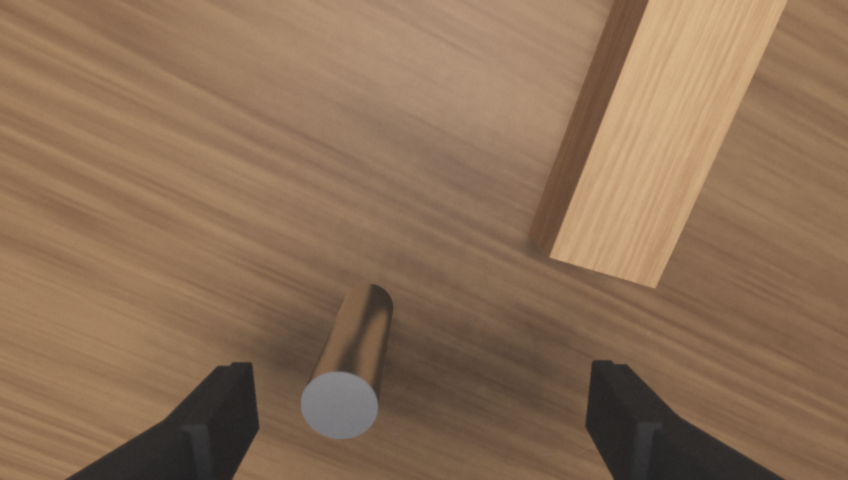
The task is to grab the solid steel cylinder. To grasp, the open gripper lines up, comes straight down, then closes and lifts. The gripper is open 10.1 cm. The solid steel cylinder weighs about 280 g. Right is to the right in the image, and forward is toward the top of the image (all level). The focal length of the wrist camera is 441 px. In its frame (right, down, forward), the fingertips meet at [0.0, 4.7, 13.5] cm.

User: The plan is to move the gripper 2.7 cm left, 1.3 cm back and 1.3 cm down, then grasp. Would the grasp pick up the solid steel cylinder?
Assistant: Yes.
